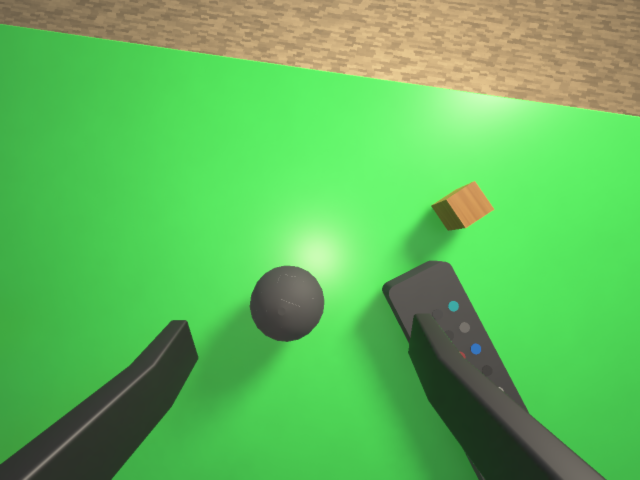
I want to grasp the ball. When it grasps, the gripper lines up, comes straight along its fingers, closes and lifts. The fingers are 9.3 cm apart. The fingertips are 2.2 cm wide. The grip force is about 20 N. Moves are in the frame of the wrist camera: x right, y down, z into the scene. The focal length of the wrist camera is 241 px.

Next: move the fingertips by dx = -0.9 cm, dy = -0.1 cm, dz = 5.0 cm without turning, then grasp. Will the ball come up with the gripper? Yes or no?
Yes
